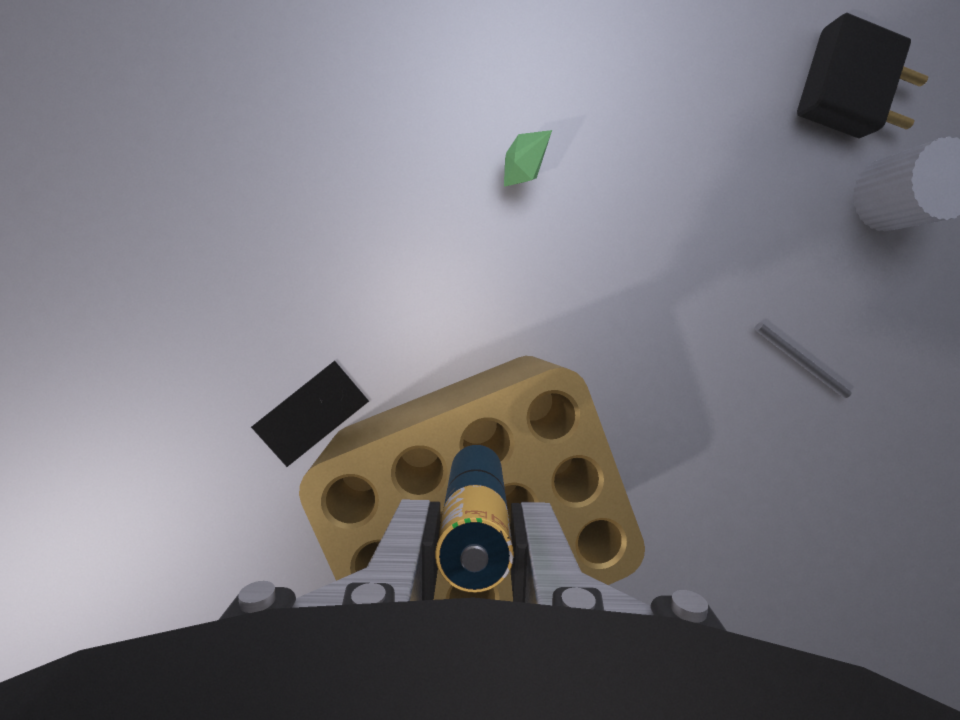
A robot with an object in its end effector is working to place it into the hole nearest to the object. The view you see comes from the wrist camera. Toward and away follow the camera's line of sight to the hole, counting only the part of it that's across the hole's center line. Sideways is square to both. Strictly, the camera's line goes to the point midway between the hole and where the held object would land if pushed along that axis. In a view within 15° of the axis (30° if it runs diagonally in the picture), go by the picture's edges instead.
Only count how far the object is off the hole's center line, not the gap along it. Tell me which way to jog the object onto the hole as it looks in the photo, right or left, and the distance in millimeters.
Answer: Right, 6 millimeters

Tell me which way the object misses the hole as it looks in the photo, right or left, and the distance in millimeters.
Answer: Left, 6 millimeters

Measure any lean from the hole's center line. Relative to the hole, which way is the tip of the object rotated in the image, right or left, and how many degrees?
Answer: Right, 6 degrees

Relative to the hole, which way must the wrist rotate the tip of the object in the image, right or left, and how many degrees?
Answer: Left, 6 degrees

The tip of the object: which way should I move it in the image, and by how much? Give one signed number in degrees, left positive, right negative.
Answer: 6°
